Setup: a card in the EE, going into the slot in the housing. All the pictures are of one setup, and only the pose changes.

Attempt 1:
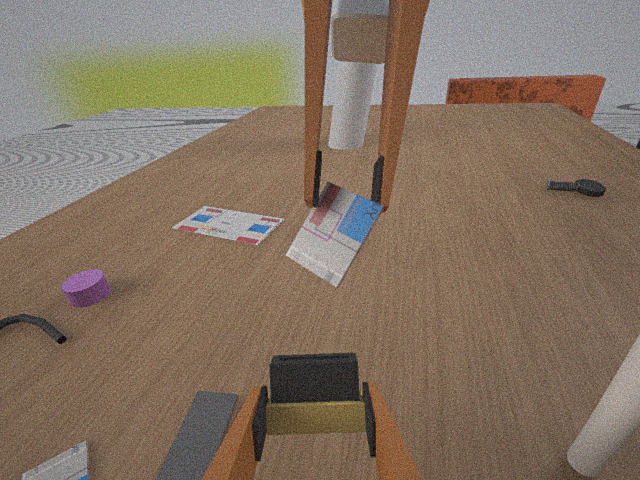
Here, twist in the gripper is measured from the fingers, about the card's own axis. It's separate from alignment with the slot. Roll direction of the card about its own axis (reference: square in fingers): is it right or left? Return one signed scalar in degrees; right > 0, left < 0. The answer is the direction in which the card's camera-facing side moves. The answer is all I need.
-27

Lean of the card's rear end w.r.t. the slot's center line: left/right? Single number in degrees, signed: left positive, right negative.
-32

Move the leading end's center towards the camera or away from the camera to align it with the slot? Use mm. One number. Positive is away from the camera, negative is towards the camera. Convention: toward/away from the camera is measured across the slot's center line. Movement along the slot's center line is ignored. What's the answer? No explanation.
0

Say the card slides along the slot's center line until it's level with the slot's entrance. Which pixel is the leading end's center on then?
(314, 358)

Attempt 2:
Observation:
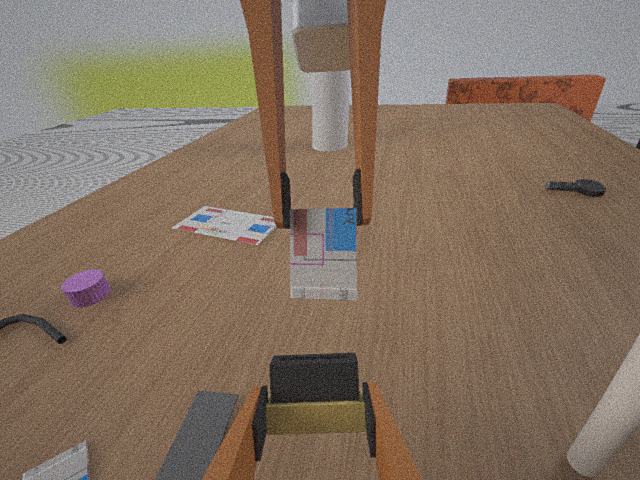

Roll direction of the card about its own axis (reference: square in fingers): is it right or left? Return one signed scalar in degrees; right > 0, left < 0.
-13

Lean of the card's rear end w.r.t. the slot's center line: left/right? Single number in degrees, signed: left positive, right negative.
-2

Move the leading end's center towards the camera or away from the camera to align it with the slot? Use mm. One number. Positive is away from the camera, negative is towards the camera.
2

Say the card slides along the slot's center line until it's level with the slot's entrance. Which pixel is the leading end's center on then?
(325, 358)

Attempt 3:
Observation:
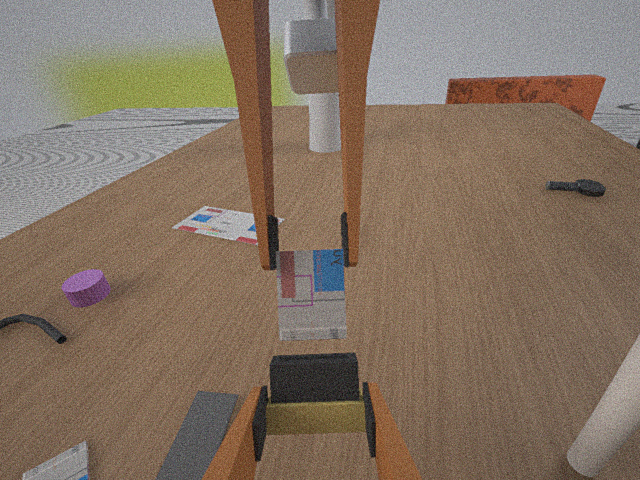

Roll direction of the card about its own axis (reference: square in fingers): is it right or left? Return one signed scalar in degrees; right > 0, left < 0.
0

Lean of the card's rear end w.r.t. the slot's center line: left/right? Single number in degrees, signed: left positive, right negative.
0

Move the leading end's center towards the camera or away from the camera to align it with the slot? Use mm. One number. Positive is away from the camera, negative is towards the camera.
0

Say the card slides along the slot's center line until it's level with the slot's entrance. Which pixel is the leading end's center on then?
(313, 357)

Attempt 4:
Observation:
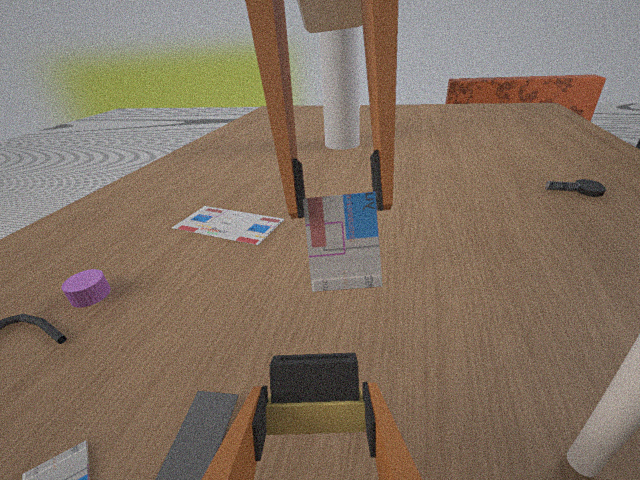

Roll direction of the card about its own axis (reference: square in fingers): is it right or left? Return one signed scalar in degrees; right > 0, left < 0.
0

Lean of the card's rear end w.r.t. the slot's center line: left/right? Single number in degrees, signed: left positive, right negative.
3

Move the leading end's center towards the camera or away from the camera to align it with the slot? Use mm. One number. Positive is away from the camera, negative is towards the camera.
5

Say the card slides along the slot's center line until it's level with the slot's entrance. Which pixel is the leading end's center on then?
(349, 361)
